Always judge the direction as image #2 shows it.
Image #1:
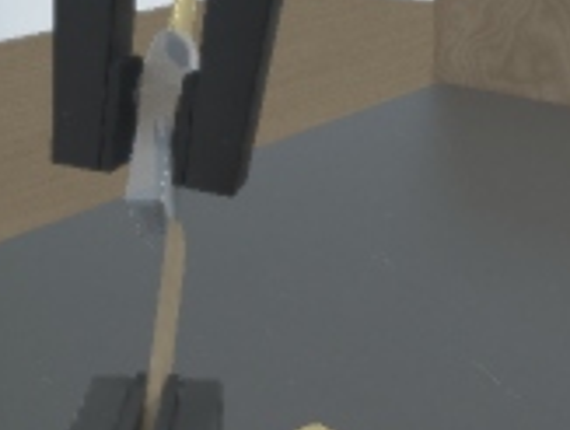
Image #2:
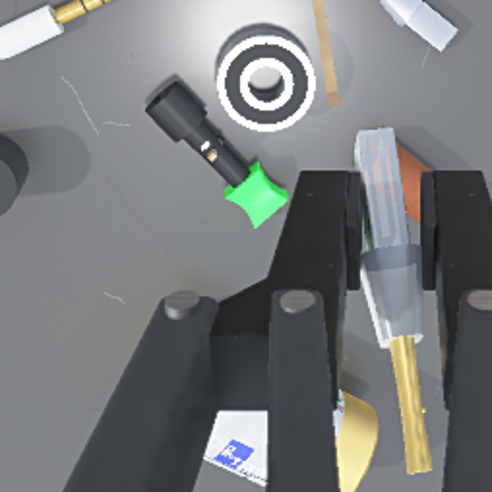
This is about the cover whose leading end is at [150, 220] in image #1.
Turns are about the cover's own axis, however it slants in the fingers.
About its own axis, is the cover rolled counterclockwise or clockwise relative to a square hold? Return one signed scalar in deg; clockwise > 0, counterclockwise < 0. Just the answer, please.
+5
